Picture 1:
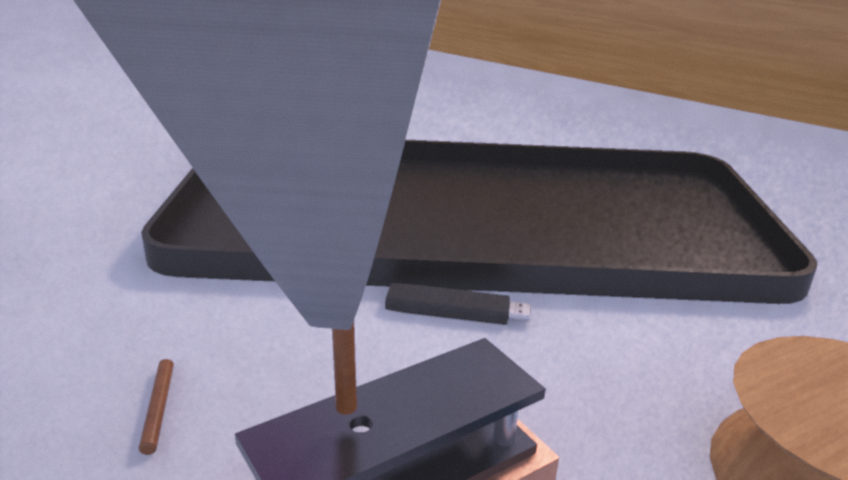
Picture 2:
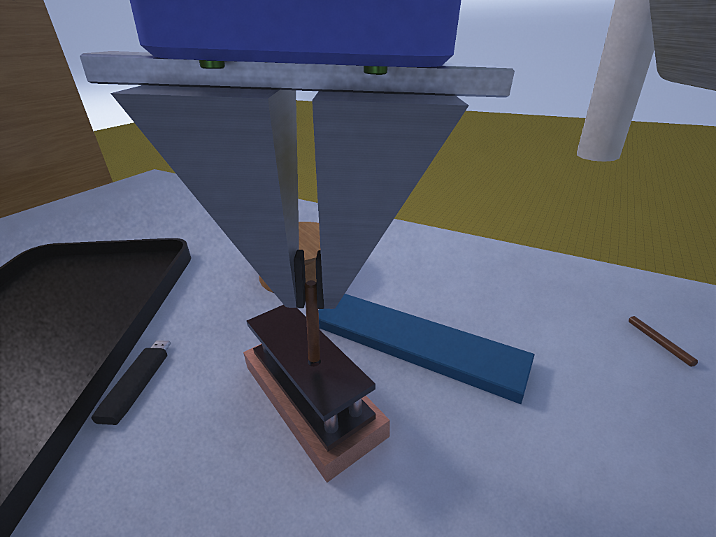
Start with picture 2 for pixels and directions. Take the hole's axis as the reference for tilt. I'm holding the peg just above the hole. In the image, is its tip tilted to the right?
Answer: No

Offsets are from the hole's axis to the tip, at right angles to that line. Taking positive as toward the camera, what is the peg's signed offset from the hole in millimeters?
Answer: +2.8 mm

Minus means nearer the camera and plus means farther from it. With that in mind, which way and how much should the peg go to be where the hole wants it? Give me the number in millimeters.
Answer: +2.8 mm

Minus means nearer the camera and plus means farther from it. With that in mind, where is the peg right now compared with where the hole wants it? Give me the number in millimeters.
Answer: -2.8 mm
